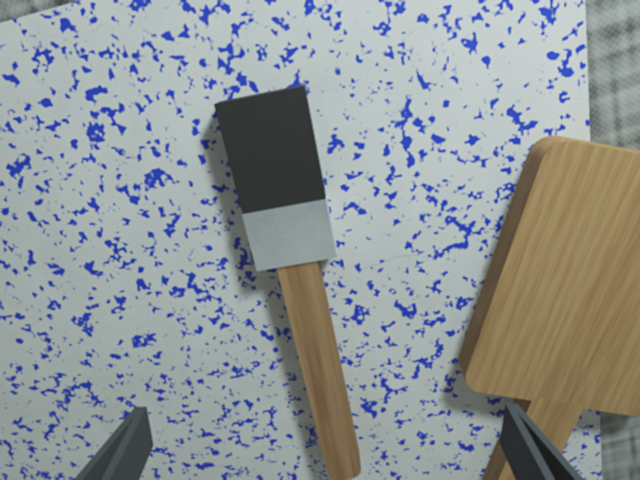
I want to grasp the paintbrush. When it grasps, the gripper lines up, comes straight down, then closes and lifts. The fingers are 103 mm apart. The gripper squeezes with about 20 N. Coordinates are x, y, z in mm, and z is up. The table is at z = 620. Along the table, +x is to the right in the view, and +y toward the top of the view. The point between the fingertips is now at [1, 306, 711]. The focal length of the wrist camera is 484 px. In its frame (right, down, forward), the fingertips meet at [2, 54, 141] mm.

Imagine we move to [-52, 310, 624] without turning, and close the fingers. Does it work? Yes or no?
No

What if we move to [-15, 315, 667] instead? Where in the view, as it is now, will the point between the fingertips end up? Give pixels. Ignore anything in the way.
[282, 321]

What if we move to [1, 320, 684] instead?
[325, 334]

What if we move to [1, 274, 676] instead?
[324, 426]
